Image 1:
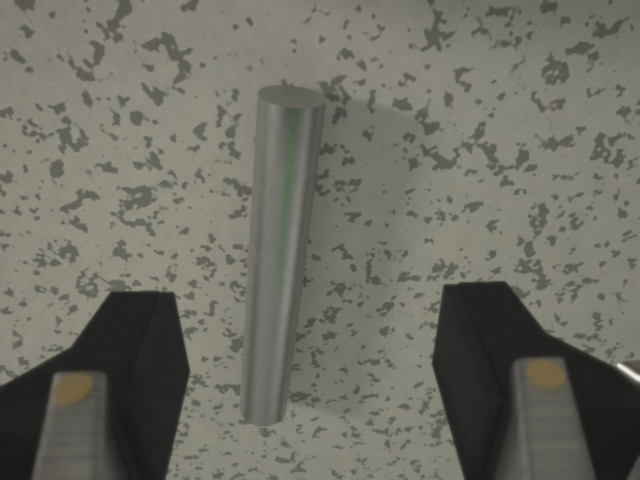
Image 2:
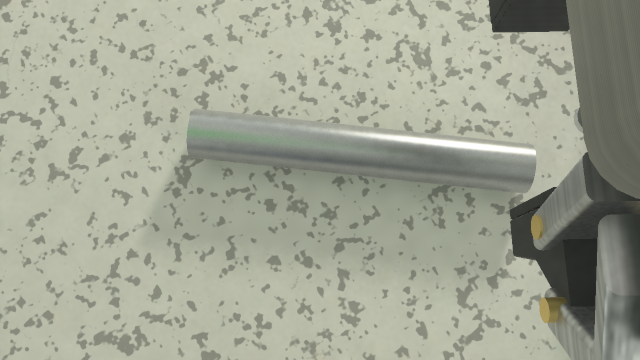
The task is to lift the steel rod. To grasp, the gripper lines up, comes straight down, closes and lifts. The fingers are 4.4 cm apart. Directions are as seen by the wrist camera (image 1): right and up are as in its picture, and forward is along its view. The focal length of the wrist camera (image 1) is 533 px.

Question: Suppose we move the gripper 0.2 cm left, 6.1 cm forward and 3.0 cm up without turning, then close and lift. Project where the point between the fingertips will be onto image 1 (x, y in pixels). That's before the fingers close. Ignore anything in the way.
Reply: [306, 188]

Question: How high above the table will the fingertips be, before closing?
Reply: 0.5 cm

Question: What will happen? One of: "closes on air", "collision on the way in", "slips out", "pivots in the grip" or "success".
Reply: success

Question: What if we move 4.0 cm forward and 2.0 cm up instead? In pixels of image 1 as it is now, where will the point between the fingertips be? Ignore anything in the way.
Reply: [313, 220]

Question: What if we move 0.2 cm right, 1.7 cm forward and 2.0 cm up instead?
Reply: [320, 217]

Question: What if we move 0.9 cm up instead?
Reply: [310, 277]

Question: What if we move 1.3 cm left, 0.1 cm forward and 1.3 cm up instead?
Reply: [238, 253]
